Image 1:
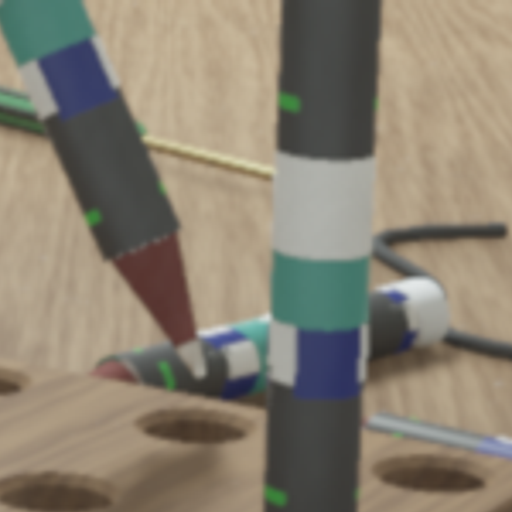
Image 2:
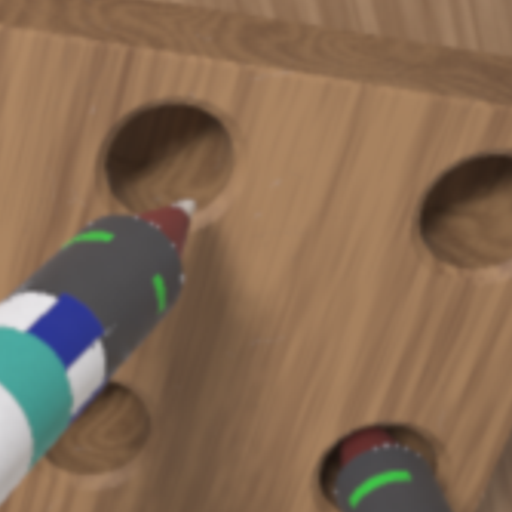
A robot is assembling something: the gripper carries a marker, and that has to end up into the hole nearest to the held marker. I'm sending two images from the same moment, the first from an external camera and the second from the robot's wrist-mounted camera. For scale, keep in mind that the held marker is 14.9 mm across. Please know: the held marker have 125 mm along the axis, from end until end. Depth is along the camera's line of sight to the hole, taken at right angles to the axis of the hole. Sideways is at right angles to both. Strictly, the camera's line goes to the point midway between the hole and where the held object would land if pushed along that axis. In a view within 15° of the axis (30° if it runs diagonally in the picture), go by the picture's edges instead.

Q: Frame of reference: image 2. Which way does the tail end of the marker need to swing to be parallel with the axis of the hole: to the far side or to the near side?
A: Far side

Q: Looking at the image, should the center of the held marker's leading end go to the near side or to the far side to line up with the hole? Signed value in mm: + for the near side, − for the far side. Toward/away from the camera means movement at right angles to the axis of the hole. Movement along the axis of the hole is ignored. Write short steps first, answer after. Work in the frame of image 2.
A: Image 2: leading end at (189, 205), hole at (171, 168)
Image 1: leading end at (201, 376), hole at (195, 425)
Let g be the gap along the axis, d the offset away from image 2's camera, and s the offset to the right in image 2
s ≈ 0.6 mm
In image 2 it looks 5.6 mm out along the axis: 0.44 g + 0.9 d = 5.6
In image 1 it looks 8.6 mm out along the axis: 0.96 g - 0.29 d + 0.02 s = 8.6
Solving: g = 9.4 mm, d = 1.6 mm
=> 1.6

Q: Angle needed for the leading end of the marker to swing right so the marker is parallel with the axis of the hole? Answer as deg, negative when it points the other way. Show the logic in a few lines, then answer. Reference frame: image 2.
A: Leading end at (189, 205)
50 mm back along its center line: (41, 355)
If it were straight, that would be at (262, 405)
The difference has a component of 190.9 px left
At about 9.15 px/mm, that's 190.9 / 9.15 = 20.9 mm
Its tail end leans asin(20.9 / 50) = 25° that way, so its leading end points right
=> -25

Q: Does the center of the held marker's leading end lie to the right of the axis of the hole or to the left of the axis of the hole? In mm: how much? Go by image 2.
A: 0.6 mm right
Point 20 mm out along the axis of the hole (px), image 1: (198, 313)
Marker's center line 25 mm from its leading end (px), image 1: (141, 240)
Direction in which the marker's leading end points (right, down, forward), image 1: [0.38, 0.89, 0.23]
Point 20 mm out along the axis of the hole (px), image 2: (194, 232)
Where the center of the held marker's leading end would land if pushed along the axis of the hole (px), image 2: (179, 176)
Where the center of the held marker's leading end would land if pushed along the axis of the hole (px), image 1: (200, 428)

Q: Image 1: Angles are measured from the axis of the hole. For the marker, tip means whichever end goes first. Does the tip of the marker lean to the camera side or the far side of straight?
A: It leans to the camera side, by 13°.
